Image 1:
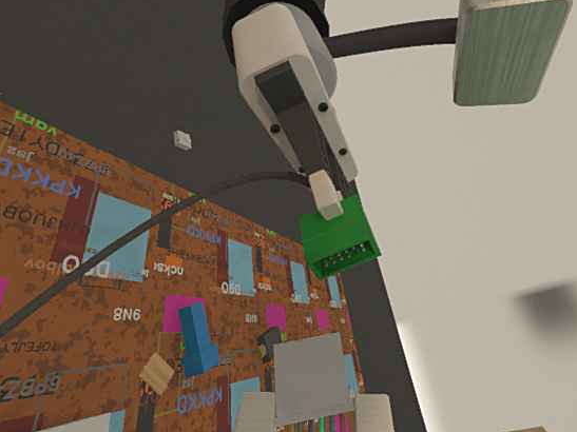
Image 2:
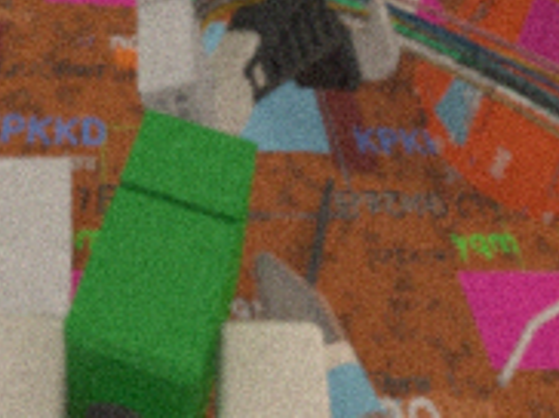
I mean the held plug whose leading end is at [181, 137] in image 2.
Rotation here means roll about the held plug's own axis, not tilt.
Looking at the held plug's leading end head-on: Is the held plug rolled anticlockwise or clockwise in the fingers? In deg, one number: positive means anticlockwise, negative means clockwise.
-4
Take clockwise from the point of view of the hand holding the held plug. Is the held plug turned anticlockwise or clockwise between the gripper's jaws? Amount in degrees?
Anticlockwise, 4°
